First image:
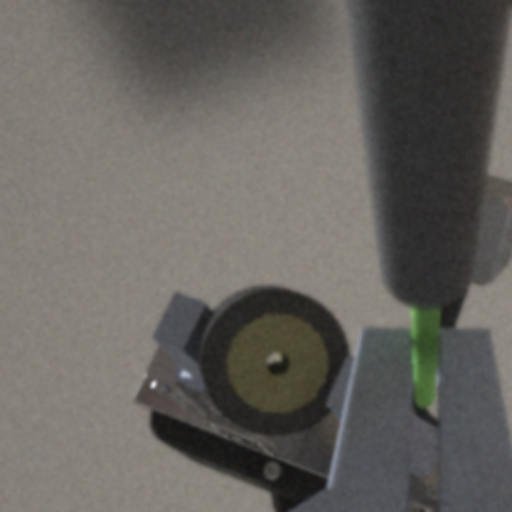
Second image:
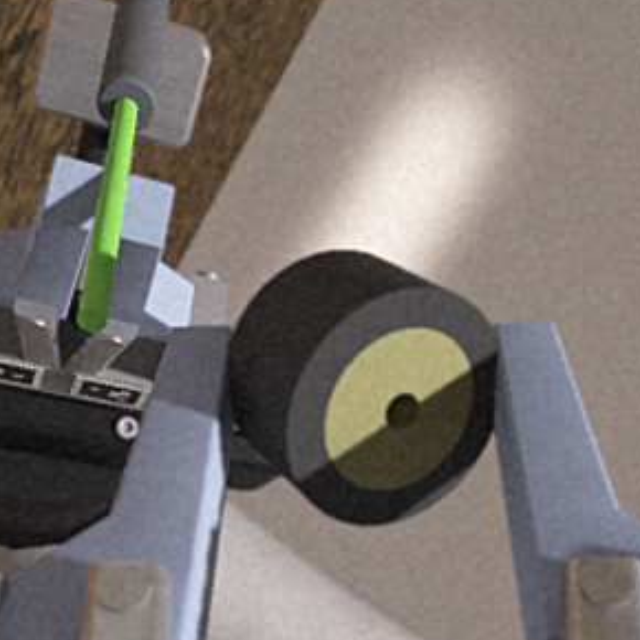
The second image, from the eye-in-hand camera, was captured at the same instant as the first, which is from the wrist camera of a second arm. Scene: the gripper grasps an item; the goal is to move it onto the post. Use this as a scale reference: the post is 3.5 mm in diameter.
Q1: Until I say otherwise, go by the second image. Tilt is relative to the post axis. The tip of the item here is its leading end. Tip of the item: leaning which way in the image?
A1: Left
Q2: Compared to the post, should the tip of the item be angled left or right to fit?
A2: Right.
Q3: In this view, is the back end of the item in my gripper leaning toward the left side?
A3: No
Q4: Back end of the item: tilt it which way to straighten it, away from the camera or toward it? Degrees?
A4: Away from the camera, 19°
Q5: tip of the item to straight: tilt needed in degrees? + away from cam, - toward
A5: -19°
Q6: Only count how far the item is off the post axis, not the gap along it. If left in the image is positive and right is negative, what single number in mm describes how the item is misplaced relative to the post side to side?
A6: -28.1 mm
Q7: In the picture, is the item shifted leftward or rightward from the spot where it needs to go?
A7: It's shifted rightward.
